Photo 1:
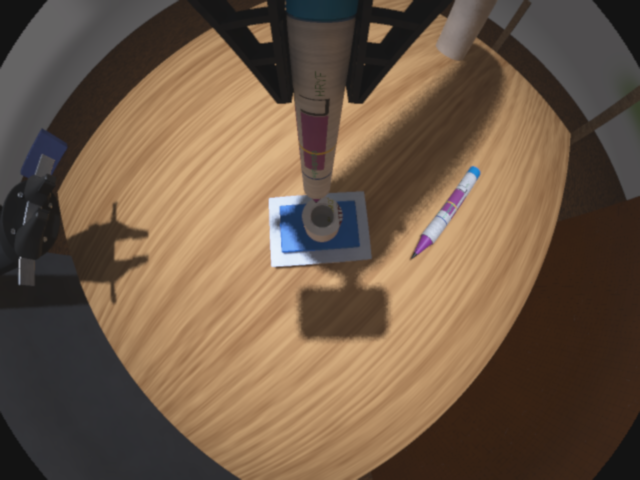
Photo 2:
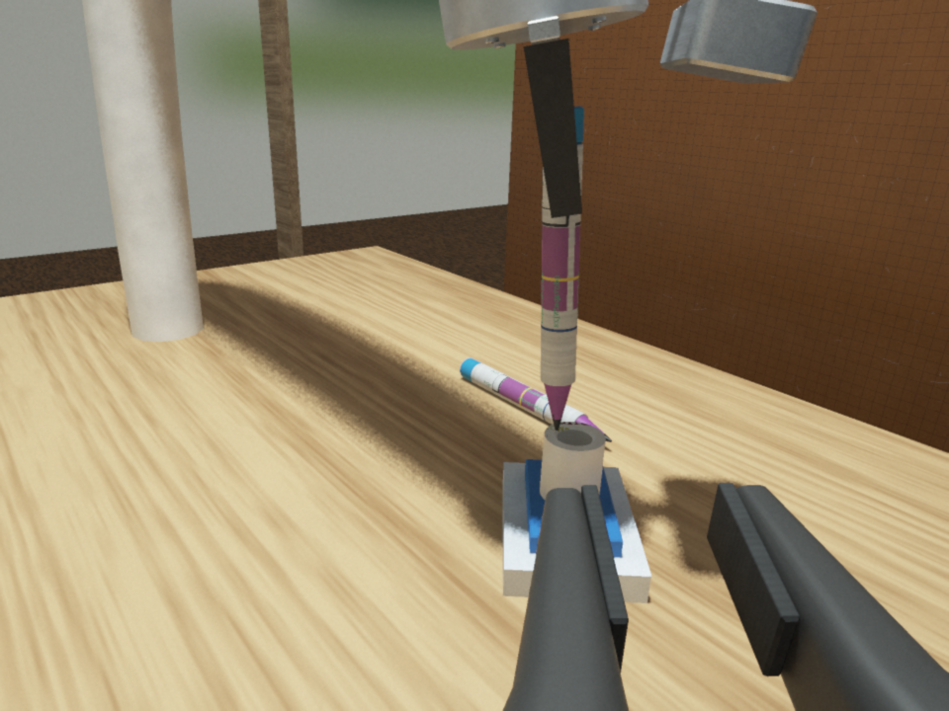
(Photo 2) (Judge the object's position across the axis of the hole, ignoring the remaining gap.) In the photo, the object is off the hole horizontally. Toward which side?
The left side
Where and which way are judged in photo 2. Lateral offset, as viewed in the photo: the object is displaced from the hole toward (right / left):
Left
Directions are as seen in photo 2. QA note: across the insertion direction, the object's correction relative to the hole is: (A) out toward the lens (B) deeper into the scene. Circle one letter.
B
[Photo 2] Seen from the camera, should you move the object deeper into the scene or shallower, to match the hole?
Deeper
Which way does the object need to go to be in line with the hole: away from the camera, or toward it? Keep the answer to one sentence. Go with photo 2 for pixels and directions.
It needs to go away from the camera.
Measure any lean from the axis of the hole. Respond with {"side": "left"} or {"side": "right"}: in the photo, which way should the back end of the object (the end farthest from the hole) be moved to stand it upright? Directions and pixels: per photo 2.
{"side": "right"}
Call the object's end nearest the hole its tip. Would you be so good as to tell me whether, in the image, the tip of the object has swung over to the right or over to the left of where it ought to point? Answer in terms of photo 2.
It has swung 3° over to the right.
